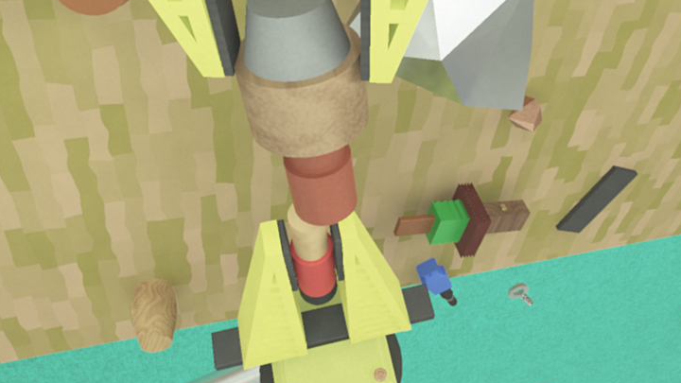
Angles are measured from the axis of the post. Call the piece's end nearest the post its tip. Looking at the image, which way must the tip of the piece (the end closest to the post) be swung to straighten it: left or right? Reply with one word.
left
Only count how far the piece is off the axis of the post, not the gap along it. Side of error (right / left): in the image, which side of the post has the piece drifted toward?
Right
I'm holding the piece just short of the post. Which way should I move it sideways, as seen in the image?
Left.
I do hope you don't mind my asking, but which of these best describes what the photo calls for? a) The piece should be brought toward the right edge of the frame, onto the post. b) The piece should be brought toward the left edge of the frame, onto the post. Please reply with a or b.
b
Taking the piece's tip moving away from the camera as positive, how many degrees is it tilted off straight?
-17°
